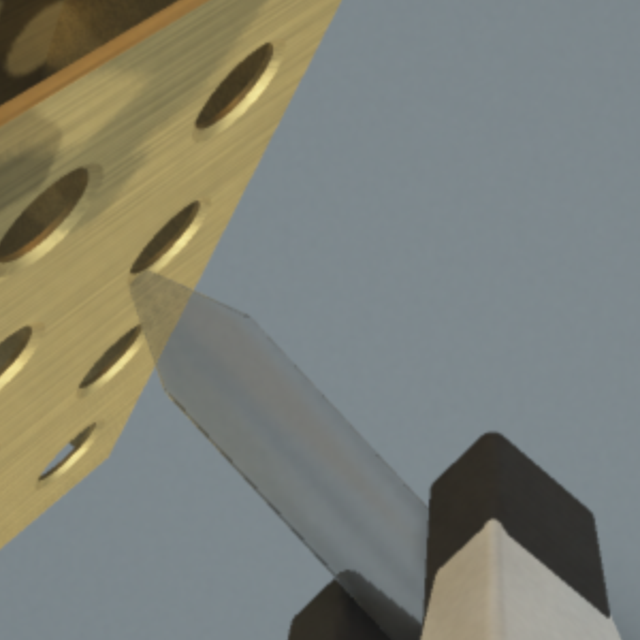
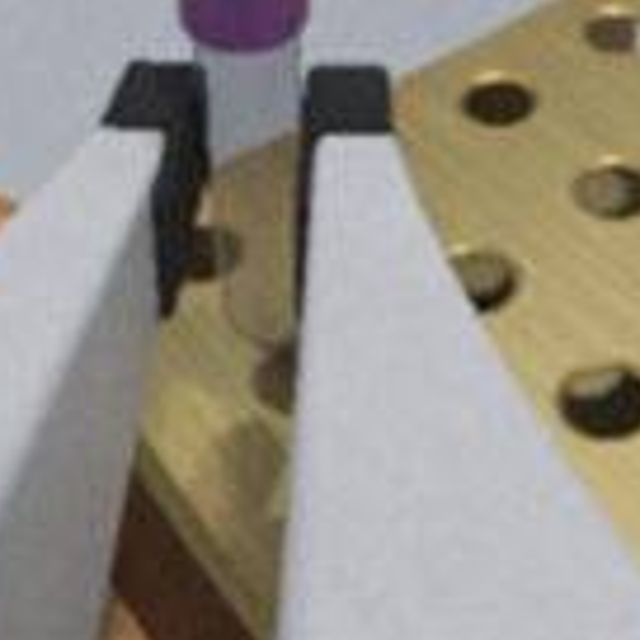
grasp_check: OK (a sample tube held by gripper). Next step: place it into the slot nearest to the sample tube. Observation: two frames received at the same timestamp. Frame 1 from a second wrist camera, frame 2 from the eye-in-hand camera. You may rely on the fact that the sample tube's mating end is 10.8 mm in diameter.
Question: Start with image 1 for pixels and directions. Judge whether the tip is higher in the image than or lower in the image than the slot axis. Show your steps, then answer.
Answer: Tip at [139, 280], slot at [48, 220]
Gap along the axis ≈ 11.5 mm
Pushed straight in, it lands at [51, 198]
Its miss has a component of 18.5 px toward the top of the picture
Scale that way ≈ 10.44 px/mm
Offset = 18.5 / 10.44 = 1.8 mm
Final answer: higher

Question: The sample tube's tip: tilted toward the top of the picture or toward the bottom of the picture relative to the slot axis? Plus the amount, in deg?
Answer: up, 5°

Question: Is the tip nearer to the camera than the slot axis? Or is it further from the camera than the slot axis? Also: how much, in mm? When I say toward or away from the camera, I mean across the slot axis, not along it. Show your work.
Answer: Image 1: tip at [139, 280], slot at [48, 220]
Image 2: tip at [270, 345], slot at [302, 374]
Let g be the gap along the axis, d the offset away from image 1's camera, and s the offset downward in image 1
s ≈ -1.8 mm
In image 1 it looks 9.8 mm out along the axis: 0.95 g + 0.3 d = 9.8
In image 2 it looks 4.5 mm out along the axis: 0.57 g + 0.7 d - 0.42 s = 4.5
Solving: g = 11.6 mm, d = -4.1 mm
Final answer: nearer, 4.1 mm
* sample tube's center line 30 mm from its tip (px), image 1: [353, 512]
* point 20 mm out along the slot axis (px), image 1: [198, 359]
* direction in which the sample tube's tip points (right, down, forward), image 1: [-0.68, -0.73, 0.08]
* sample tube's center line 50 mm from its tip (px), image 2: [249, 91]
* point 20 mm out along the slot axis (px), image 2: [289, 289]
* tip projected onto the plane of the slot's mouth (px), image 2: [278, 392]

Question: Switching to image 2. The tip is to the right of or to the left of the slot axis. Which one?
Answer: left

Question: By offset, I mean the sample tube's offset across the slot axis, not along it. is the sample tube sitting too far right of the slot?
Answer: no
